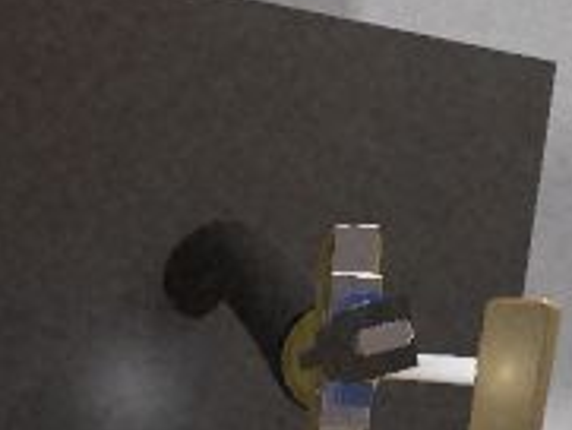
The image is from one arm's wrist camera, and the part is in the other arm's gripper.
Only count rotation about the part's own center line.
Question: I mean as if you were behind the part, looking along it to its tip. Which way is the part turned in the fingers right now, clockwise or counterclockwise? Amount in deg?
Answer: clockwise, 16.1°

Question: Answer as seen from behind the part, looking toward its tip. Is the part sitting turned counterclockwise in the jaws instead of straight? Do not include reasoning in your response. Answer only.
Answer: no

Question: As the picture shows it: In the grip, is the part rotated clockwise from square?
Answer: no

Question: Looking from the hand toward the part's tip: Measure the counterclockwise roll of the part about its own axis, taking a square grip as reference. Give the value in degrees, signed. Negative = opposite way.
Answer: -16.1
